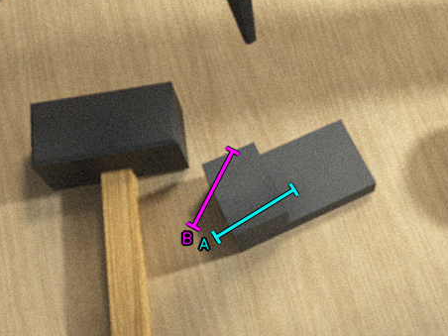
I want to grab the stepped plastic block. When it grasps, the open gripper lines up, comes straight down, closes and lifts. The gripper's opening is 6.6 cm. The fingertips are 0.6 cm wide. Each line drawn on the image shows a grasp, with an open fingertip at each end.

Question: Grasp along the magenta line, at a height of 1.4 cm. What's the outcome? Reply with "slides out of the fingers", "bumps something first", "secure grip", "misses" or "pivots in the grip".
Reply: slides out of the fingers
